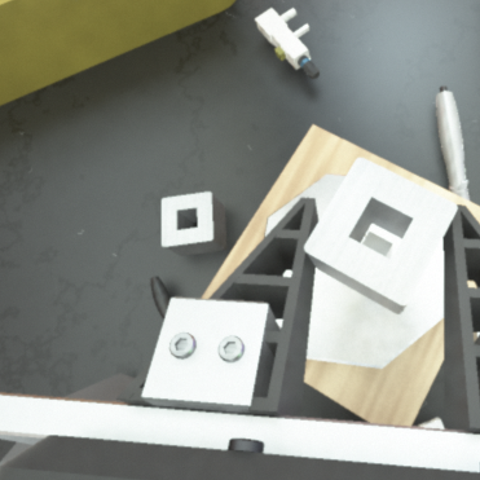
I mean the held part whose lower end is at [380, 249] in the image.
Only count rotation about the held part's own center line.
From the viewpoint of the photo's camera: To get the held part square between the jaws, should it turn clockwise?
no
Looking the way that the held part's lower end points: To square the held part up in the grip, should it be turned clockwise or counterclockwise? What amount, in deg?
26° counterclockwise
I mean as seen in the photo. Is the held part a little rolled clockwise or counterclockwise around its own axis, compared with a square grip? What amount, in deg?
26° clockwise
